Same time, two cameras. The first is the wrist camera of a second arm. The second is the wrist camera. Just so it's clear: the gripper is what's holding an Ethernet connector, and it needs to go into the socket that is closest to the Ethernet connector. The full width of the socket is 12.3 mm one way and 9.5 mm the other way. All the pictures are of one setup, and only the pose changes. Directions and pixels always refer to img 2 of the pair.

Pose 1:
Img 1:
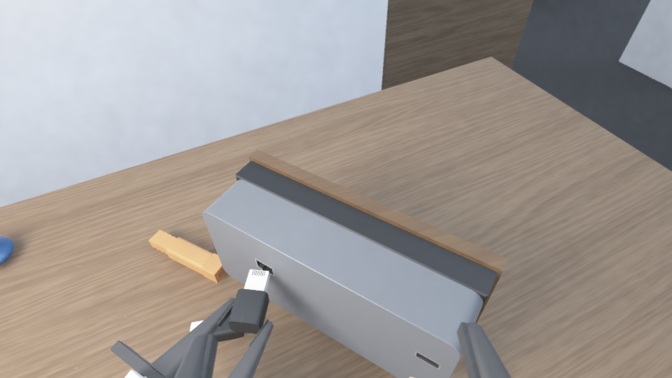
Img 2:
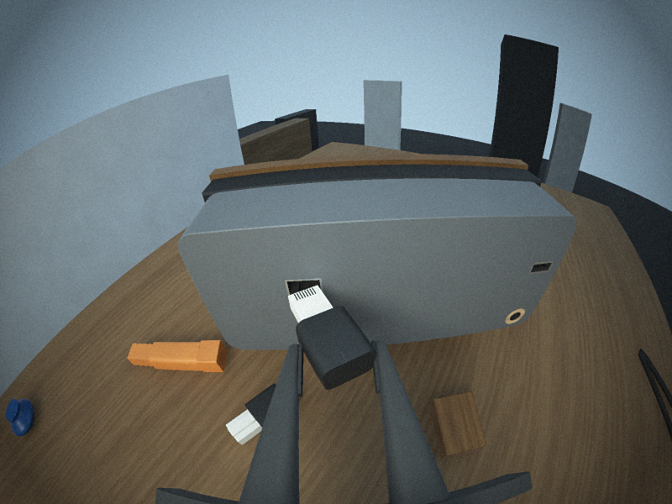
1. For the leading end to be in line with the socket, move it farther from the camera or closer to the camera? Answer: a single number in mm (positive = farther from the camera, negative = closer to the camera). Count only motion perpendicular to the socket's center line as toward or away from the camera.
-0.1
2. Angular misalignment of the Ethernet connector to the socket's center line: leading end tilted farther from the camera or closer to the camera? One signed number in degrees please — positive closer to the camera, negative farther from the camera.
-6
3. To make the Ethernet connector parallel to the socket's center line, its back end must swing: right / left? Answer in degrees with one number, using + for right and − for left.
-25

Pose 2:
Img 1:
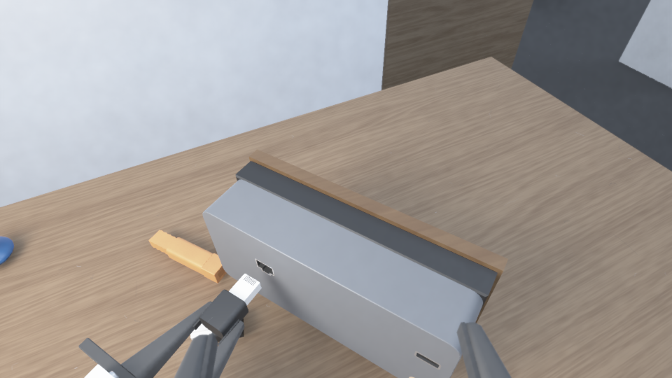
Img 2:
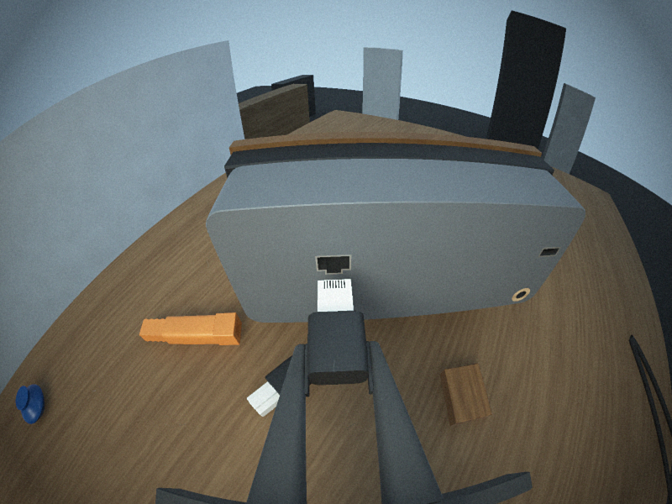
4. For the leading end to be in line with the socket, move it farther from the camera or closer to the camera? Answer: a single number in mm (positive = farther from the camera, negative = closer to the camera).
0.0
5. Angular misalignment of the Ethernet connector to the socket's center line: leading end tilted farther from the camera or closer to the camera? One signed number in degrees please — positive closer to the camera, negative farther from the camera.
0
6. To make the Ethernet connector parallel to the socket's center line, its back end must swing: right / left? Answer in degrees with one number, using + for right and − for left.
0

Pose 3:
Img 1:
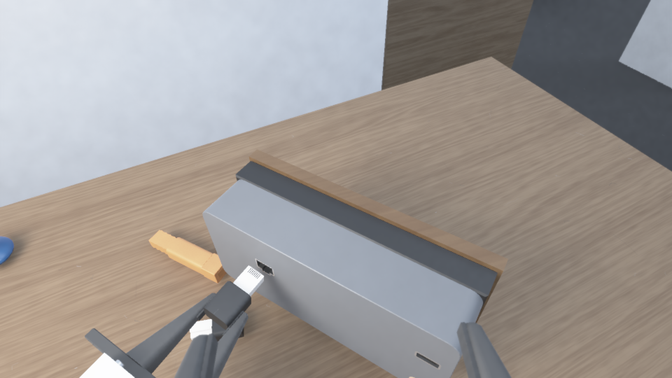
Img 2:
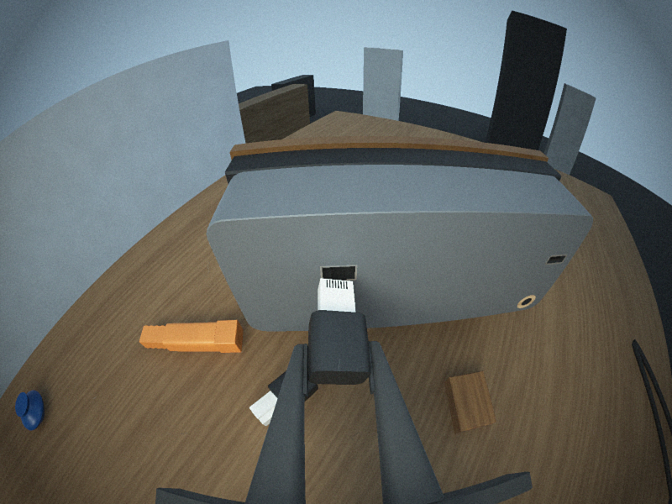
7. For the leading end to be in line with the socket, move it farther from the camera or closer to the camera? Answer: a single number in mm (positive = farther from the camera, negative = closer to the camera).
0.3
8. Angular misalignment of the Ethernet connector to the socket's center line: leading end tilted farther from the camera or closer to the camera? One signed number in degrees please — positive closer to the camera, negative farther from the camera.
0
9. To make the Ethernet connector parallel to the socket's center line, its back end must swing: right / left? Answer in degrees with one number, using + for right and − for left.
0

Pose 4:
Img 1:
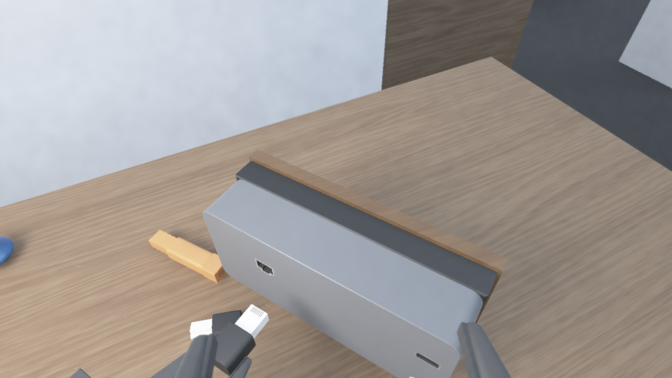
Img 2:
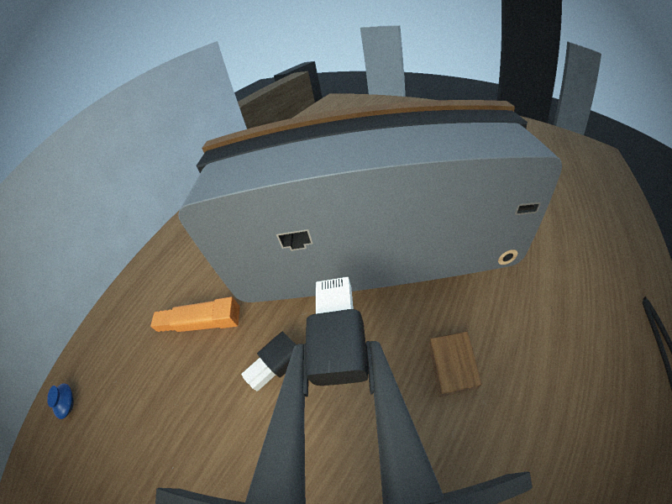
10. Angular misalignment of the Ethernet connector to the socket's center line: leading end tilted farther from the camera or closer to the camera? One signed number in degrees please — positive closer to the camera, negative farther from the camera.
-2
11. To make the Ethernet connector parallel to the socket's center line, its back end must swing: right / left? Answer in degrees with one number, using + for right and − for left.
1

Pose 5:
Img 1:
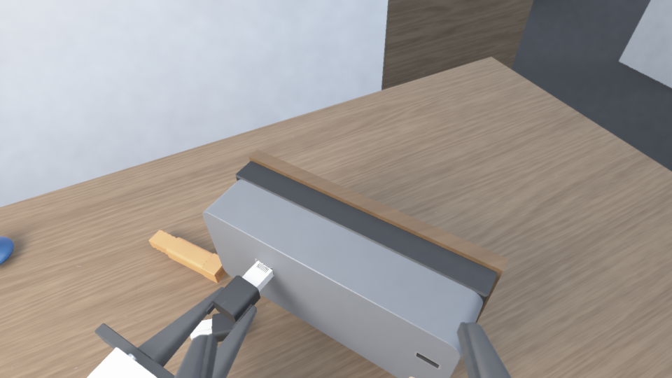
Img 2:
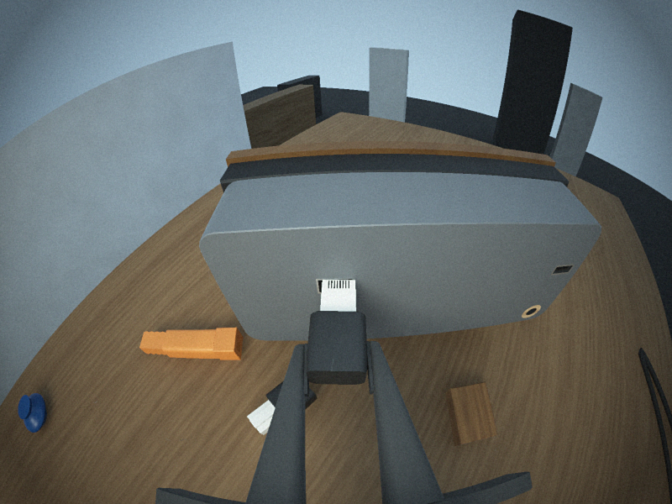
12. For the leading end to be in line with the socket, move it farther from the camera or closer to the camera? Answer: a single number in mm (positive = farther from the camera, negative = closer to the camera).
0.8
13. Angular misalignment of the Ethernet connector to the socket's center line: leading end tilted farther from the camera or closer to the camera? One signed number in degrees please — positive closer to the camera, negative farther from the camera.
0
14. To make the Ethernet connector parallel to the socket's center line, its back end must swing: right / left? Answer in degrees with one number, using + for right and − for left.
2
